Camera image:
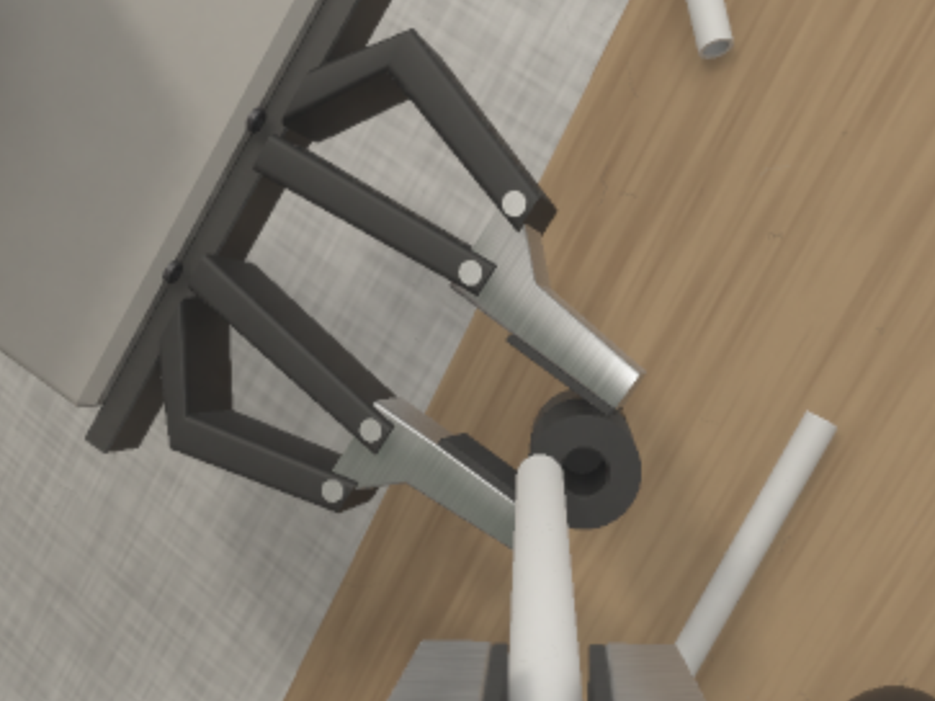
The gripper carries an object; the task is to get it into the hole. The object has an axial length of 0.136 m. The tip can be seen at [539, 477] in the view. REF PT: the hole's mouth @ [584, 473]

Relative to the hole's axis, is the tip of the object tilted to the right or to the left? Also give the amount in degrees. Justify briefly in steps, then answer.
Tip at [539, 477]
50 mm back along its center line: [541, 559]
If it were straight, that would be at [536, 538]
The difference has a component of 5.7 px to the right
At about 6.23 px/mm, that's 5.7 / 6.23 = 0.9 mm
Its back end leans asin(0.9 / 50) = 1° that way, so its tip points to the left
Final answer: 1° left
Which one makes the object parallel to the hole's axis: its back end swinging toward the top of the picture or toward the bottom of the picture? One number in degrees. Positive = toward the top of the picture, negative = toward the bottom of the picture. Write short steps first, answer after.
Tip at [539, 477]
50 mm back along its center line: [541, 559]
If it were straight, that would be at [536, 538]
The difference has a component of 21.7 px toward the bottom of the picture
At about 6.09 px/mm, that's 21.7 / 6.09 = 3.6 mm
Its back end leans asin(3.6 / 50) = 4° that way, so its tip points toward the top of the picture
Final answer: 4
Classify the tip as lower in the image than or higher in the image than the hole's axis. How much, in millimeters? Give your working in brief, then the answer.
Tip at [539, 477], hole at [584, 473]
Gap along the axis ≈ 2.0 mm
Pushed straight in, it lands at [540, 475]
Its miss has a component of 2.2 px toward the bottom of the picture
Scale that way ≈ 5.01 px/mm
Offset = 2.2 / 5.01 = 0.4 mm
Final answer: 0.4 mm lower
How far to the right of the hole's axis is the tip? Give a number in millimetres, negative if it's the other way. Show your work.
Tip at [539, 477], hole at [584, 473]
Gap along the axis ≈ 2.0 mm
Pushed straight in, it lands at [540, 475]
Its miss has a component of 44.3 px to the left
Scale that way ≈ 5.01 px/mm
Offset = 44.3 / 5.01 = 8.8 mm
Final answer: -8.8
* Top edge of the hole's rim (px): [584, 449]
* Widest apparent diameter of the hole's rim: 47 px
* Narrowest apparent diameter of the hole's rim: 46 px
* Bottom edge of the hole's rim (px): [584, 496]
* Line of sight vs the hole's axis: 11°
